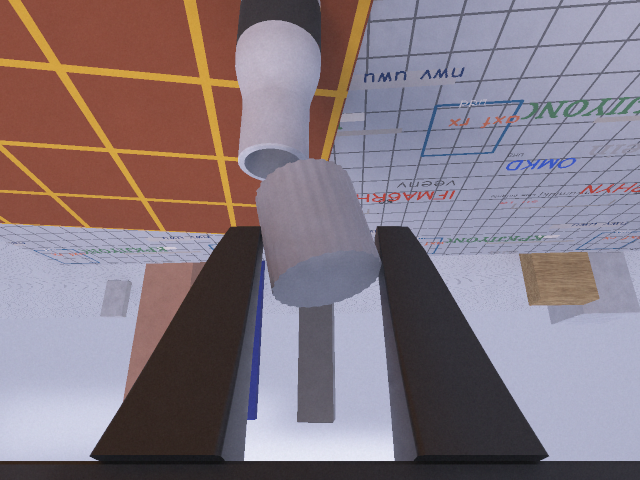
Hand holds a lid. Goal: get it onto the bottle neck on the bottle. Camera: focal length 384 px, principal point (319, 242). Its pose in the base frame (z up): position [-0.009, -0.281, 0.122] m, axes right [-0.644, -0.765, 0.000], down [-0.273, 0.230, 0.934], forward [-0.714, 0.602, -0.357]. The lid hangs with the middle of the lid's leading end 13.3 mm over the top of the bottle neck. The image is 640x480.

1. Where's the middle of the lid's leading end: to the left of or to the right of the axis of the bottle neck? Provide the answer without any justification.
Right
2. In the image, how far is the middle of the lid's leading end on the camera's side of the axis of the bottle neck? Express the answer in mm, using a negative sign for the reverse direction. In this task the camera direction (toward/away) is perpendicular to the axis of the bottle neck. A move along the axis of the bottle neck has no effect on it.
8
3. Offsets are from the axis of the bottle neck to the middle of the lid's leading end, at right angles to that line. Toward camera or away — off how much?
8 mm toward the camera.
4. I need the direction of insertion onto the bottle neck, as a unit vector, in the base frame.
[0.00, 0.00, -1.00]
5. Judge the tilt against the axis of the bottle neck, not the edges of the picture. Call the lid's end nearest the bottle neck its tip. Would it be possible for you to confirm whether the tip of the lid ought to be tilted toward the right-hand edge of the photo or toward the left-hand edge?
It ought to be tilted toward the right-hand edge.
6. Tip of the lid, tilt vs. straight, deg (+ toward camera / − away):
-13.3°
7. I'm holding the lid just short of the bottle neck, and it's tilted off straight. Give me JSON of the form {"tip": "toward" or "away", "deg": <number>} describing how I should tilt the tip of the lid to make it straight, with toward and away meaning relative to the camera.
{"tip": "toward", "deg": 13.3}
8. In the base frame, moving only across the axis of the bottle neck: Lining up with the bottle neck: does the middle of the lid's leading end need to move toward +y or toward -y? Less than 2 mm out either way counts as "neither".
+y
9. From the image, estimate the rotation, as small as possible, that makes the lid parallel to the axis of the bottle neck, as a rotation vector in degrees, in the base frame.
[-18, -1, 0]
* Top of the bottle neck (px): (273, 165)
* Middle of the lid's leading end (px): (304, 194)
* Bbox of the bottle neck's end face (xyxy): [237, 144, 308, 183]
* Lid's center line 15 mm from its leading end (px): (317, 243)
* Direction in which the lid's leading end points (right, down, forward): [-0.23, -0.82, 0.53]
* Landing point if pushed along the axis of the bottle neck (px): (304, 150)
